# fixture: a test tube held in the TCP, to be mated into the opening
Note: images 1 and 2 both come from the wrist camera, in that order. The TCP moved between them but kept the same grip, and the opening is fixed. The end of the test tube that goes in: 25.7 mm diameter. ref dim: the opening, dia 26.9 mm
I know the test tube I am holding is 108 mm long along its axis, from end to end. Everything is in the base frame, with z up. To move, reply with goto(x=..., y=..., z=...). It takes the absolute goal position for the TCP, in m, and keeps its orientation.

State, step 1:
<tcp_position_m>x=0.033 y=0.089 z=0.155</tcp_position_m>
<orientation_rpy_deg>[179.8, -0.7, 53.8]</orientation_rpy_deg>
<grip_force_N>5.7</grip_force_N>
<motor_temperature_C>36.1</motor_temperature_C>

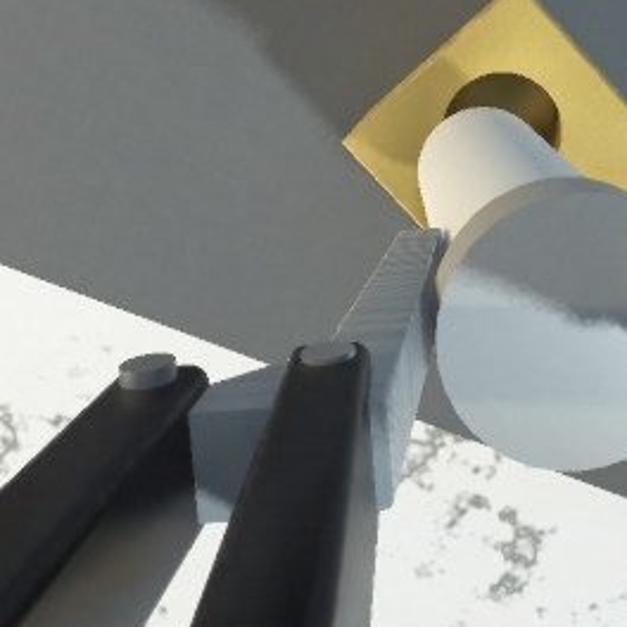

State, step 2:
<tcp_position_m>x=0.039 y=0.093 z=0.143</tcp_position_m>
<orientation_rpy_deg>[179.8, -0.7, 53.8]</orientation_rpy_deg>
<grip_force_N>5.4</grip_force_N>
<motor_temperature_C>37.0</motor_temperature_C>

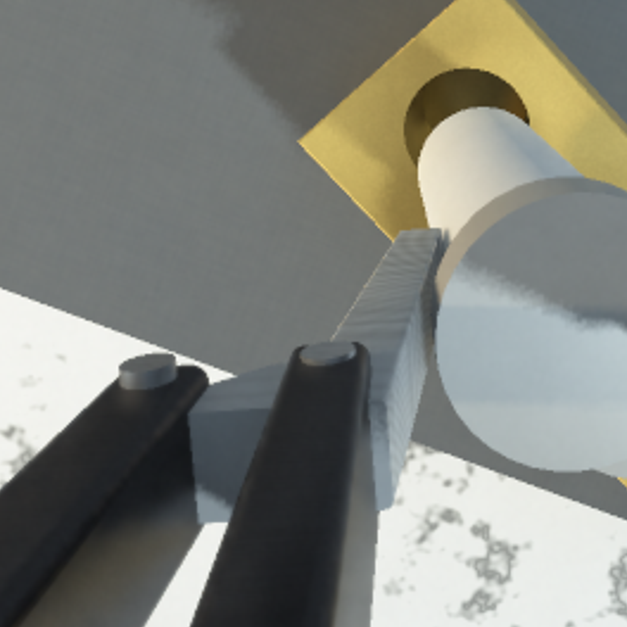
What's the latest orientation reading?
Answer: [179.8, -0.7, 53.8]
